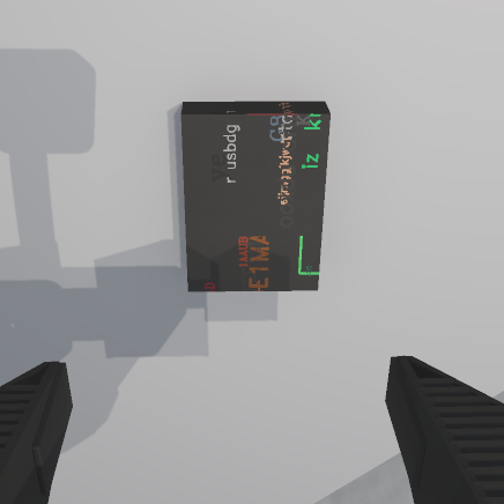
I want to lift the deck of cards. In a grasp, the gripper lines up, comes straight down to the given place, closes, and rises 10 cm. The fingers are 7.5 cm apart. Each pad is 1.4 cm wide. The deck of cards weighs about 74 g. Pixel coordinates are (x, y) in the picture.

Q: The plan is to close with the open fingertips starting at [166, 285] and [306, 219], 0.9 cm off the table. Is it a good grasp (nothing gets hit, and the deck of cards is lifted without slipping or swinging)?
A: No
